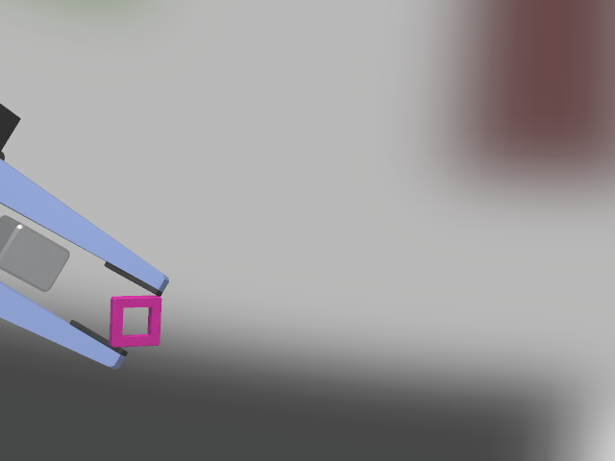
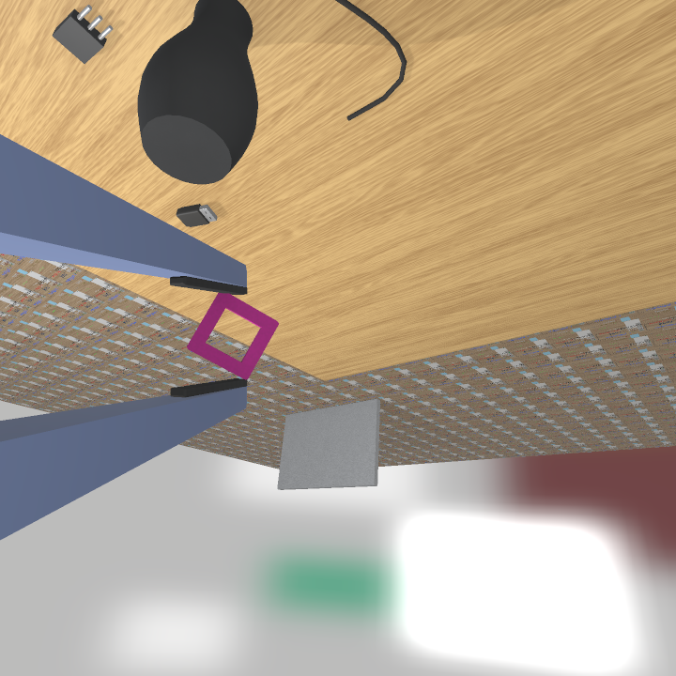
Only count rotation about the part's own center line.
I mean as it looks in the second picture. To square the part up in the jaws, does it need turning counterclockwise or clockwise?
Counterclockwise

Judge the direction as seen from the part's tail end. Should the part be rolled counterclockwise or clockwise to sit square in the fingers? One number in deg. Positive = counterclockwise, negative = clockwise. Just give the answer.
29.5
